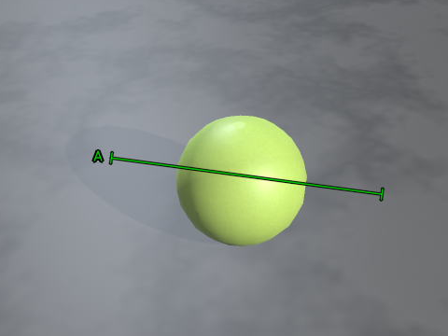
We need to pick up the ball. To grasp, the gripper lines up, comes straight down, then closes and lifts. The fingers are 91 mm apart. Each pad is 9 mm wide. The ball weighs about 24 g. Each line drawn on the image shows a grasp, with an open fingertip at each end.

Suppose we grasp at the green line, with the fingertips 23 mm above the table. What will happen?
It's held firmly, and lifts cleanly.
